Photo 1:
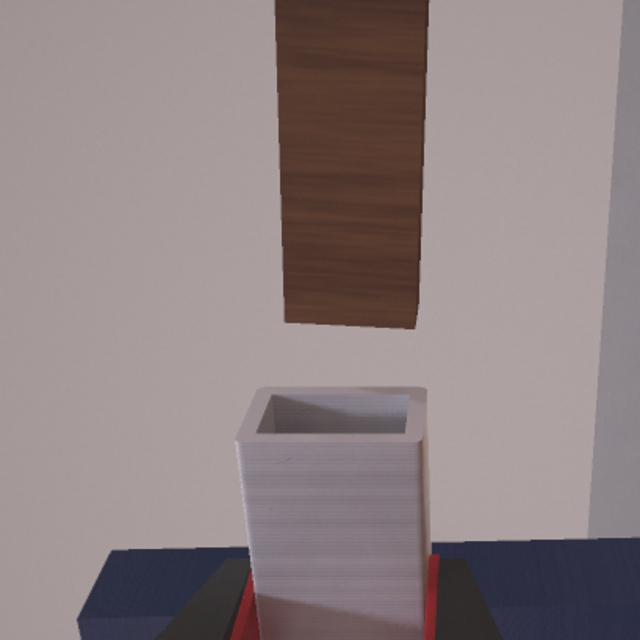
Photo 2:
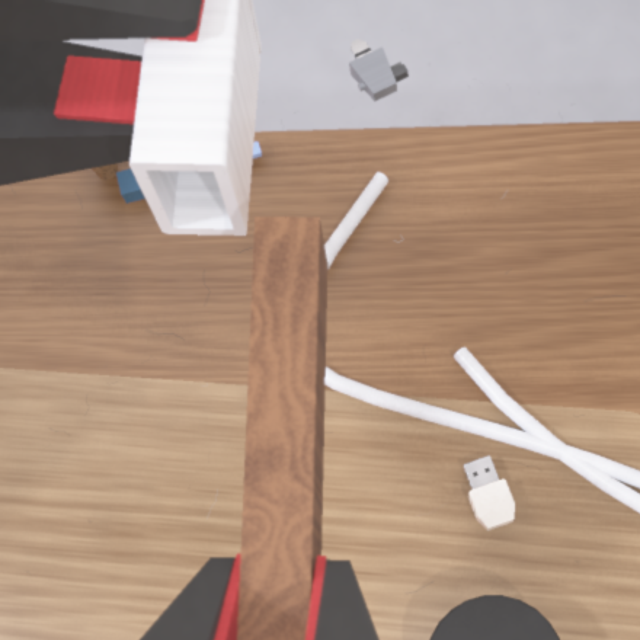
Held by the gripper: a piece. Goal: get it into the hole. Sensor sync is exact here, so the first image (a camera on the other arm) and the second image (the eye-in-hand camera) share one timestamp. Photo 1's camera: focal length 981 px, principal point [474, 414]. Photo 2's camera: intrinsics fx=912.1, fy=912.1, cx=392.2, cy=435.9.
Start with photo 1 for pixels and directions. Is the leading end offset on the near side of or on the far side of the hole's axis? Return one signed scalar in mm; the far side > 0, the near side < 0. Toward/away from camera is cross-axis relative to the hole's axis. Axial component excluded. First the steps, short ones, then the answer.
Photo 1: leading end at [354, 312], hole at [335, 413]
Photo 2: leading end at [293, 241], hole at [191, 201]
Let g be the gap along the axis, d the offset away from photo 1's camera, and s the offset to the right in photo 1
s ≈ 3.1 mm
In photo 1 it looks 13.0 mm out along the axis: 0.89 g + 0.45 d - 0.01 s = 13.0
In photo 2 it looks 16.1 mm across the axis (right is positive): 0.92 d + 0.39 s = 16.1
Solving: g = 6.5 mm, d = 16.2 mm
Answer: 16.2
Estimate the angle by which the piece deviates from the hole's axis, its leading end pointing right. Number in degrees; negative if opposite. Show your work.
Leading end at [354, 312]
30 mm back along its center line: [354, 73]
If it were straight, that would be at [339, 74]
The difference has a component of 15.0 px right
At about 8.52 px/mm, that's 15.0 / 8.52 = 1.8 mm
Its back end leans asin(1.8 / 30) = 3° that way, so its leading end points left
Answer: -3
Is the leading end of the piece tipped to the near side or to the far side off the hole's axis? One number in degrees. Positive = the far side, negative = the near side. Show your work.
Leading end at [354, 312]
30 mm back along its center line: [354, 73]
If it were straight, that would be at [339, 74]
The difference has a component of 0.5 px to the far side
At about 1.3 px/mm, that's 0.5 / 1.3 = 0.4 mm
Its back end leans asin(0.4 / 30) = 1° that way, so its leading end points to the near side
Answer: -1
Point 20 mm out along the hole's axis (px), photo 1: [324, 252]
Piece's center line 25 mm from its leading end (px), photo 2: [288, 393]
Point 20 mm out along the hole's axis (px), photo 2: [180, 316]
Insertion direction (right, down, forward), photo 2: [0.02, -0.96, 0.28]
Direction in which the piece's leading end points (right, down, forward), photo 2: [0.00, -0.97, 0.23]
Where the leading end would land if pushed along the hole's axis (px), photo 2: [295, 205]
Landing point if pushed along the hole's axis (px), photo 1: [356, 357]
